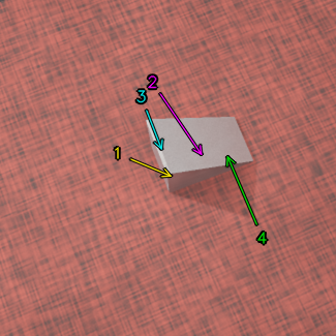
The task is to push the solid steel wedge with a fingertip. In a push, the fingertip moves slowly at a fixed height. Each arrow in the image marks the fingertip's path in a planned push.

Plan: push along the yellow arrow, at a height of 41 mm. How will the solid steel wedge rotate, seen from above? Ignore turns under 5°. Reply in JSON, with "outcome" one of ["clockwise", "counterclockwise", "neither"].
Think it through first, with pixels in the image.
The push goes from [130, 159] to [170, 175].
In the image, it goes mostly right.
The center of mass is at [190, 151]. Projected to the push's height, it's at [191, 138].
The push's line passes below the center of mass.
Pushing right, below the center of mass, turns it counterclockwise.
Answer: {"outcome": "counterclockwise"}
